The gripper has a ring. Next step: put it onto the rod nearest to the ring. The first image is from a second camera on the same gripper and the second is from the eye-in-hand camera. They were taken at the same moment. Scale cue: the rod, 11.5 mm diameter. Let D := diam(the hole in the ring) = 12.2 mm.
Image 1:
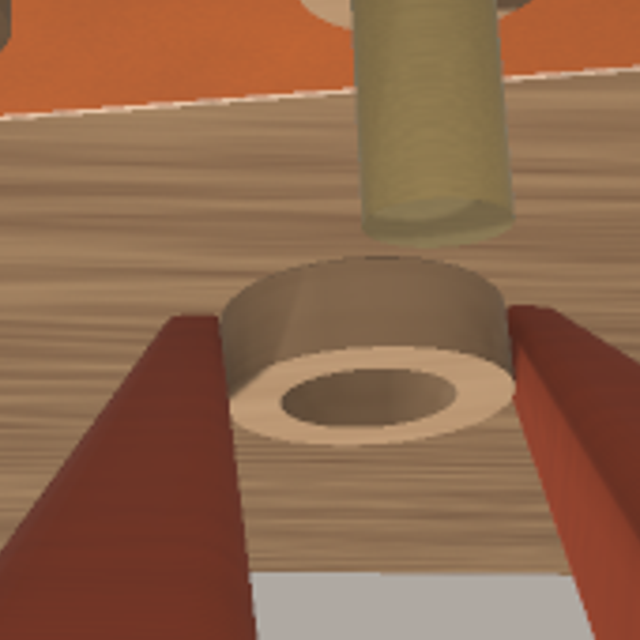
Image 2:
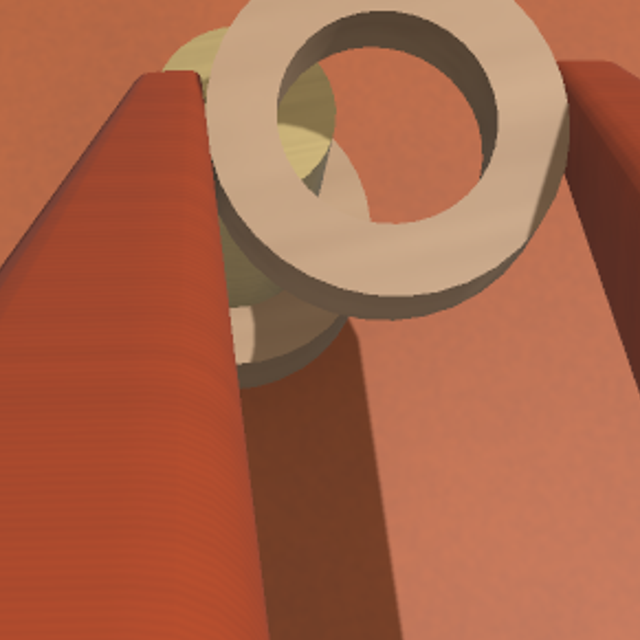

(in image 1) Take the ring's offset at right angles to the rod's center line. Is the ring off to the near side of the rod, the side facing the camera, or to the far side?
near

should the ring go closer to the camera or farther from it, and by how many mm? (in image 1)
farther from the camera, 7.0 mm

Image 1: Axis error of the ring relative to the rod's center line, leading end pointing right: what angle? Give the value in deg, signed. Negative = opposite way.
-2.0

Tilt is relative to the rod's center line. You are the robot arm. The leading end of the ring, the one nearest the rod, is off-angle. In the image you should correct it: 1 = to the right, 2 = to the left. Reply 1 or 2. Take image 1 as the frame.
1

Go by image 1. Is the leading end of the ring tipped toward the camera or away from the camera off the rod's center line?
Away
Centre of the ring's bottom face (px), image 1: (360, 312)
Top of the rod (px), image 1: (438, 223)
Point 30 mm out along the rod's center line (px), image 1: (465, 633)
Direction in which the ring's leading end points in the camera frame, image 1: [-0.02, -0.88, 0.48]
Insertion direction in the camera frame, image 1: [0.00, -0.92, 0.39]
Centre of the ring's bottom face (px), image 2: (376, 147)
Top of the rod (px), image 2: (244, 109)
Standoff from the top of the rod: 8.7 mm
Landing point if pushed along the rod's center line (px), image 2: (361, 201)
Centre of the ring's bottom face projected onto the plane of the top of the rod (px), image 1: (355, 196)
